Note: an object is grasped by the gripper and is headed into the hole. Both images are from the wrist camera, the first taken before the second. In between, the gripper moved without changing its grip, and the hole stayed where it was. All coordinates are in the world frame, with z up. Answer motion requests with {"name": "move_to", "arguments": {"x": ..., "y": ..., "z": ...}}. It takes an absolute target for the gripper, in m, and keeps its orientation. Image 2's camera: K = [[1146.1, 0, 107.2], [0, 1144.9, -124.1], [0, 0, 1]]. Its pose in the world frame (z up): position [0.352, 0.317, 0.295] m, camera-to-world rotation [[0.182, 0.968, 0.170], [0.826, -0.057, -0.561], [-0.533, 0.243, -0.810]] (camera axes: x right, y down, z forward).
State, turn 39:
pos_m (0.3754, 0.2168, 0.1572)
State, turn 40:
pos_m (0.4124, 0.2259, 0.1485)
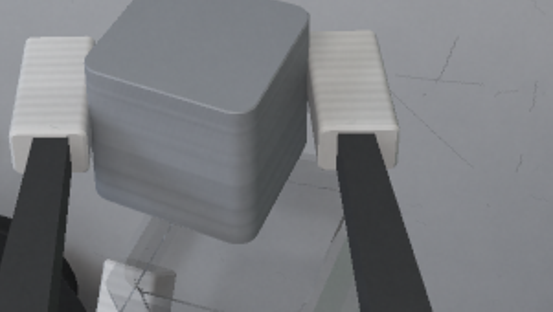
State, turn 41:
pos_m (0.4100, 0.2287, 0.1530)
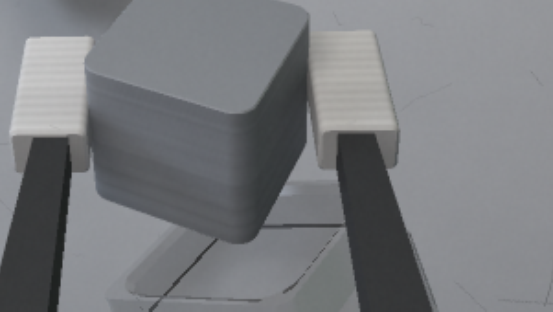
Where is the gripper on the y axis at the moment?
0.2287
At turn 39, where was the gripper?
(0.3754, 0.2168, 0.1572)
